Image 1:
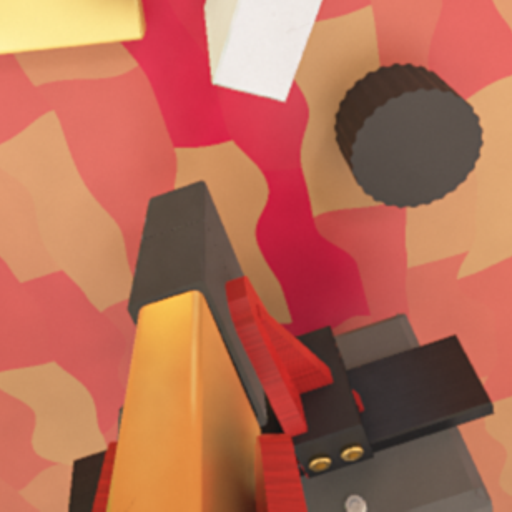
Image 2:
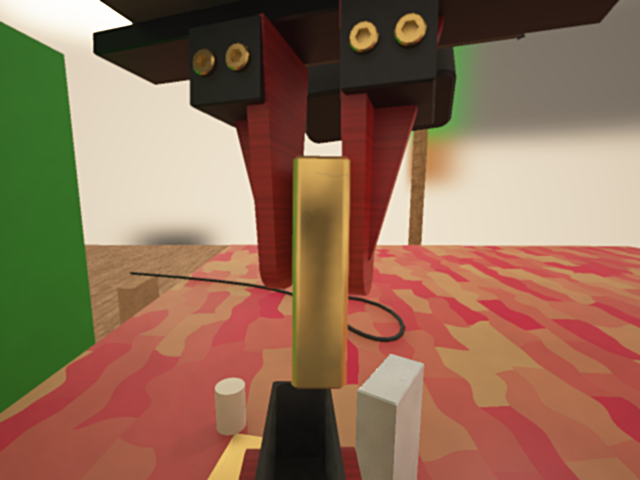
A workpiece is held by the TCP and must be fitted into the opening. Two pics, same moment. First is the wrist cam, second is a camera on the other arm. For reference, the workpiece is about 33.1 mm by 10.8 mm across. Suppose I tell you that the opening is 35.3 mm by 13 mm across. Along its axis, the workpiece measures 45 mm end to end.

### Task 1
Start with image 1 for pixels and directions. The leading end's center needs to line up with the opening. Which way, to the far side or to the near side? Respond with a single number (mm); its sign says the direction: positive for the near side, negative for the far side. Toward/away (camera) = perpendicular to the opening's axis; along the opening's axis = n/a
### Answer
-9.6

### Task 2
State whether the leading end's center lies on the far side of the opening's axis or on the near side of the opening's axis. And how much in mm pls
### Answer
near side, 9.6 mm

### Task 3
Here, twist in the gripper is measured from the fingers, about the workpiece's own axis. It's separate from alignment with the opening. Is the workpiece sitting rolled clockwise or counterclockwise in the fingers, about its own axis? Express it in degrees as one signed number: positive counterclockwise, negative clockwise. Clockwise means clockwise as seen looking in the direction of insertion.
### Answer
20

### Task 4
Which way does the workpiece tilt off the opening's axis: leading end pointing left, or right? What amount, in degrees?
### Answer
0°

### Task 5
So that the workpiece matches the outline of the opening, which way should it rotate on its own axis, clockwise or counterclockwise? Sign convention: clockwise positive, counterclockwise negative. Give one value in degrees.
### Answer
-1
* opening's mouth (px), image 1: (200, 368)
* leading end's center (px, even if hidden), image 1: (202, 372)
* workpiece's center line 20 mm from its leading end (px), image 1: (202, 483)
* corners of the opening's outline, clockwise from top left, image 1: (133, 309), (200, 286), (261, 421), (201, 441)
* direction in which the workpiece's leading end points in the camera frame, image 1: [-0.08, -0.33, 0.94]
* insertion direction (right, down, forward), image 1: [-0.08, -0.33, 0.94]
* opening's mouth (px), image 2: (300, 422)
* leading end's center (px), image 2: (317, 356)
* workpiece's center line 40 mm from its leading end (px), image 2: (319, 188)
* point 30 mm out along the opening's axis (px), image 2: (302, 284)
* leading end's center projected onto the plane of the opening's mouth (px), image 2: (316, 400)
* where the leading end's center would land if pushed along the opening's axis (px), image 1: (203, 327)
